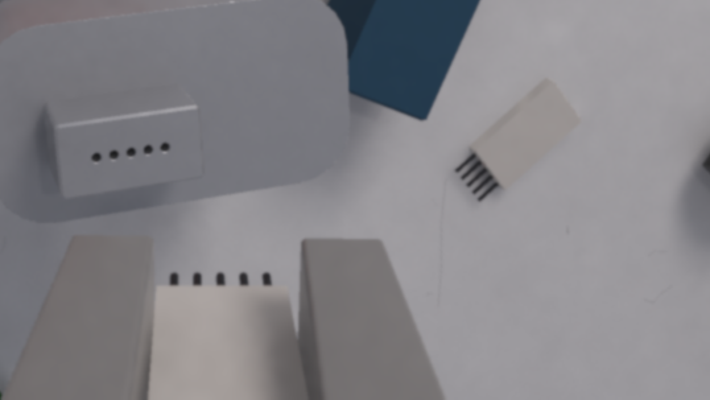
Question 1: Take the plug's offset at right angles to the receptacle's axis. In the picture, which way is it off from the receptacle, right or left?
right
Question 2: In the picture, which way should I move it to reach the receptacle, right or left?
left
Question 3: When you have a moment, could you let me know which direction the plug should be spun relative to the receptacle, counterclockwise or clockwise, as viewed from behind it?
Counterclockwise
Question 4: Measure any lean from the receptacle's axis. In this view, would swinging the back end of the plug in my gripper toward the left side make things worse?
Yes
